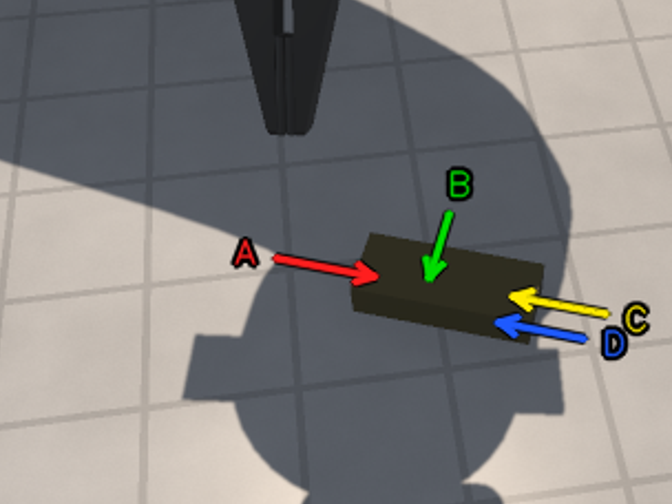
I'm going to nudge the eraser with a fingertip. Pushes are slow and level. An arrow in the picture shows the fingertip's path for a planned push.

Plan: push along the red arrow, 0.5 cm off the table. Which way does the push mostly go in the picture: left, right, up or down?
right

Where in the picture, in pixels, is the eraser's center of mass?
[448, 287]

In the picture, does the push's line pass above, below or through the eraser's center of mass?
Through it

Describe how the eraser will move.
It slides along with almost no turn.
